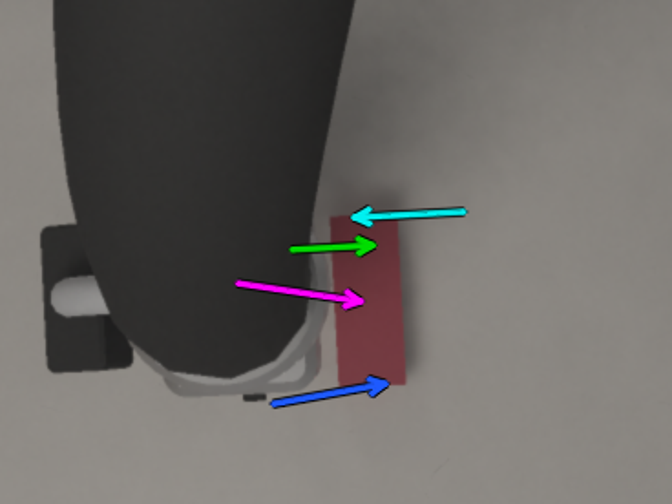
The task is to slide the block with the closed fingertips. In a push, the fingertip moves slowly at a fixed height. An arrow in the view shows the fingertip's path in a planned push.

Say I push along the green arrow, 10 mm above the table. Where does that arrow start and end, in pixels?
From (292, 249) to (372, 245)

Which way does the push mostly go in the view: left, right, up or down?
right

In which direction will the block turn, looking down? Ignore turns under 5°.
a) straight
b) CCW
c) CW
c
